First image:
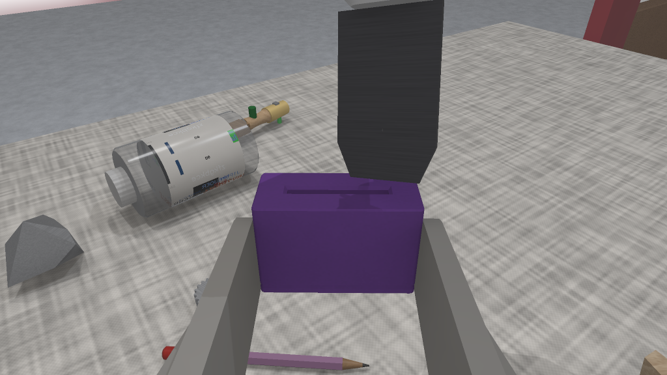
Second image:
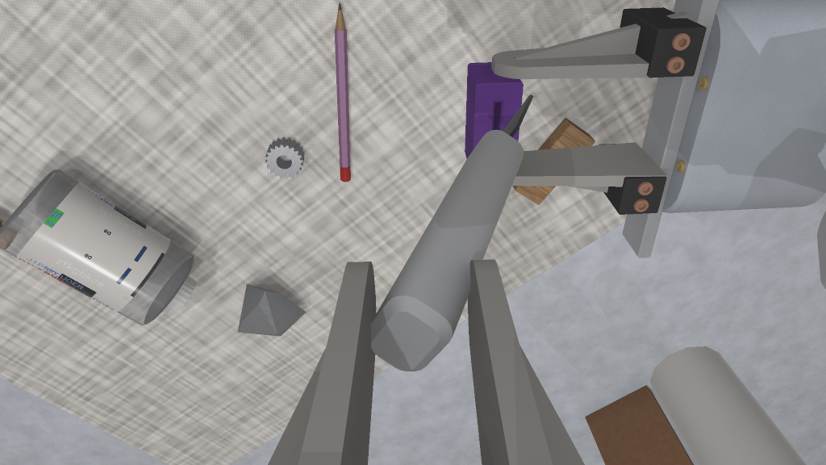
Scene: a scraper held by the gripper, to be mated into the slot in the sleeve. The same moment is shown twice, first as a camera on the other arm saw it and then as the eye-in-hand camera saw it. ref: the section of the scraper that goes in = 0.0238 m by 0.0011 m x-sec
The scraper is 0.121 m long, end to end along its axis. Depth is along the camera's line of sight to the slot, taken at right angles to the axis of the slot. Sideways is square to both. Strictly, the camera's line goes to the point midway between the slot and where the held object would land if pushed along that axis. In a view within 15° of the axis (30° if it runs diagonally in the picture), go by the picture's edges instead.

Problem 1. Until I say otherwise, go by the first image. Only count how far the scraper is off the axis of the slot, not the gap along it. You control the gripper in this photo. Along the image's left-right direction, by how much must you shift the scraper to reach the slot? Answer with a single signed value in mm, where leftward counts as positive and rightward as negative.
+10.7 mm

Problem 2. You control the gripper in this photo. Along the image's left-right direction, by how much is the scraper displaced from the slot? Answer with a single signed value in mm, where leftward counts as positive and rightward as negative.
-10.7 mm

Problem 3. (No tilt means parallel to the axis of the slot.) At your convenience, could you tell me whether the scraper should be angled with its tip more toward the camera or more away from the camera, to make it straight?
Away

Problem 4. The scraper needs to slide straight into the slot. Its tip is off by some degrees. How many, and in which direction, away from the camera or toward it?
21 degrees, toward the camera.

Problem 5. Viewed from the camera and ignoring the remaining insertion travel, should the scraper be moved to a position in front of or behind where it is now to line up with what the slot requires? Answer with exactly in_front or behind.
behind

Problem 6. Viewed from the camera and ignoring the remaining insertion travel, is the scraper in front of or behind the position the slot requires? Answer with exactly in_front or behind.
in_front

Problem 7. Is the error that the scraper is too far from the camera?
No
